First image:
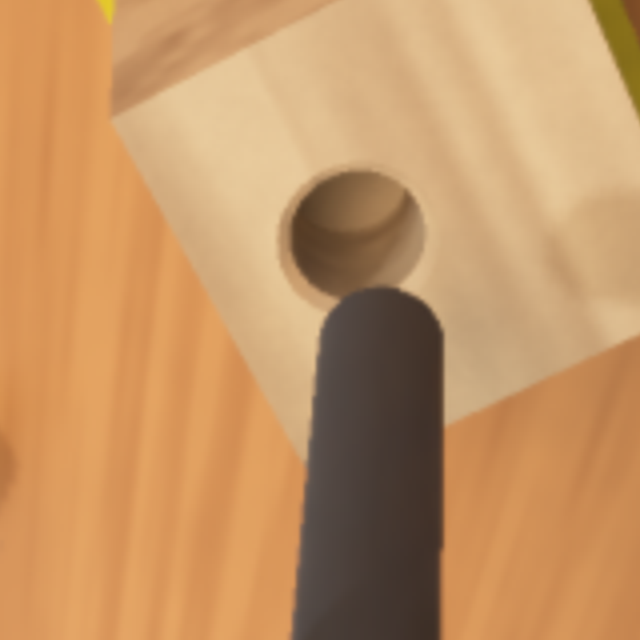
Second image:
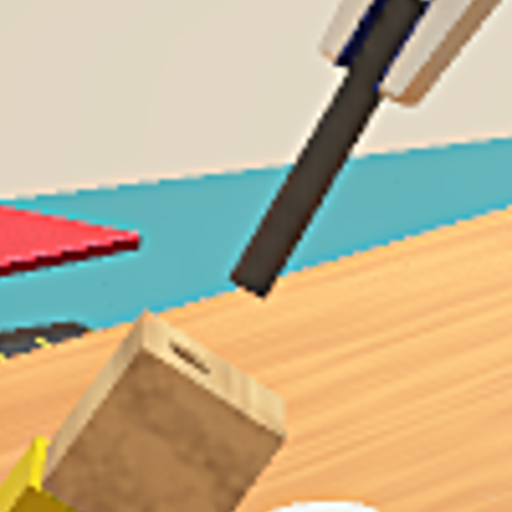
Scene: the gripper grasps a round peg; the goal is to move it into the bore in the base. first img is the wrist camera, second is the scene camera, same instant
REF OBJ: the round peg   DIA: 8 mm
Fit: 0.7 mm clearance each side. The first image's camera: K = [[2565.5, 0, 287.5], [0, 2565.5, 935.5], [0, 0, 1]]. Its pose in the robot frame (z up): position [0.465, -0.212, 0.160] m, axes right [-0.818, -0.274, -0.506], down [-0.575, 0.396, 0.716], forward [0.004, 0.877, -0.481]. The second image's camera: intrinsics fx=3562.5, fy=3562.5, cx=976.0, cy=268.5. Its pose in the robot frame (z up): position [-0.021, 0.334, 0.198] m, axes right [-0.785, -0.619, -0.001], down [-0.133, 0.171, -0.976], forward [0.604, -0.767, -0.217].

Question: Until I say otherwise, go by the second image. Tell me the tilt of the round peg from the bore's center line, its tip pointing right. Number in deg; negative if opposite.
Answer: 6
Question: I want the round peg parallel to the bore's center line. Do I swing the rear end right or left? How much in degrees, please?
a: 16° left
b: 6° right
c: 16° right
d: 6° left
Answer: b
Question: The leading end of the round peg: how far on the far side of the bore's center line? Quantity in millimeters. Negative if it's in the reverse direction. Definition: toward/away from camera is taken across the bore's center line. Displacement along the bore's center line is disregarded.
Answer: 0
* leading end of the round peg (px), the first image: (381, 345)
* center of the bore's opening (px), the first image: (358, 241)
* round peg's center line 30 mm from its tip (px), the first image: (368, 596)
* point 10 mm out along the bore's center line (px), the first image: (368, 302)
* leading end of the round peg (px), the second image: (247, 287)
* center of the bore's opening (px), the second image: (193, 359)
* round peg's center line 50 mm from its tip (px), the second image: (382, 54)
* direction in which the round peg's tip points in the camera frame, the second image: [-0.51, 0.86, 0.06]
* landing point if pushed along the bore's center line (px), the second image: (194, 360)
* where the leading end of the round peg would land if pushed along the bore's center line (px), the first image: (363, 240)
